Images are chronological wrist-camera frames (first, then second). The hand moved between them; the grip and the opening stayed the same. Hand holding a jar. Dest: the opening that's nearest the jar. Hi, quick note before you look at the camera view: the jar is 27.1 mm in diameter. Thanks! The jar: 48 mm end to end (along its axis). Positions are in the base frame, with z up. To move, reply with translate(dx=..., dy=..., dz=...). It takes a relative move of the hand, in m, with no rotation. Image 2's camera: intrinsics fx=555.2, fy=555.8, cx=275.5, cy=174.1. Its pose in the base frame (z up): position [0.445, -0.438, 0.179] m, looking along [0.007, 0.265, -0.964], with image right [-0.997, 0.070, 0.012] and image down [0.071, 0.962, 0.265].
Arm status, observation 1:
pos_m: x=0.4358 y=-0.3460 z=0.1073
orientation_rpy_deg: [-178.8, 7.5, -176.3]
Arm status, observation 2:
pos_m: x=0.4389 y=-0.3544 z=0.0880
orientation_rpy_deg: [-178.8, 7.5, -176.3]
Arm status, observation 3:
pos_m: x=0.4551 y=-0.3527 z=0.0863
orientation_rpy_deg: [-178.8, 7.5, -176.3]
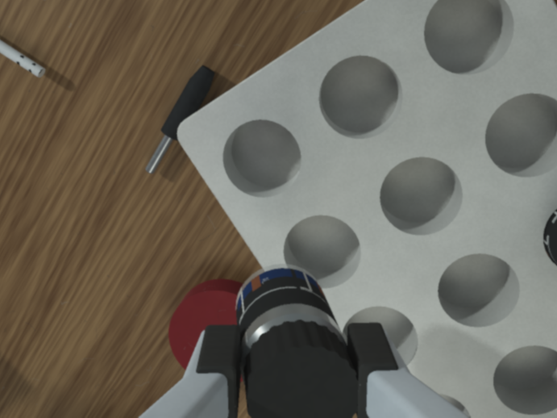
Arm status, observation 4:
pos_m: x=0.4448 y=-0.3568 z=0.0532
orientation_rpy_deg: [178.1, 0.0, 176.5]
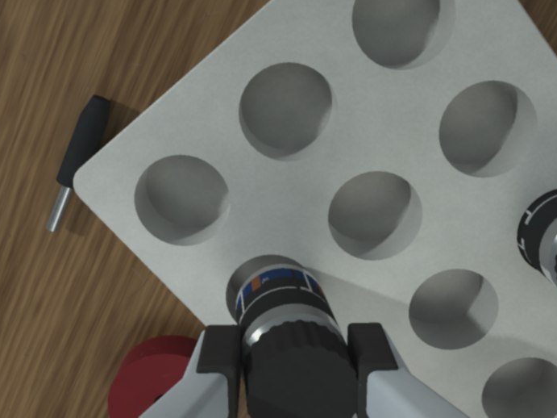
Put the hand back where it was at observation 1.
translate(dx=-0.0090, dy=0.0108, dz=0.0541)
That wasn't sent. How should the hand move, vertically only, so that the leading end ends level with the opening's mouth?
translate(dx=0.0000, dy=0.0000, dz=-0.0025)
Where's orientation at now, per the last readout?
[178.1, 0.0, 176.5]
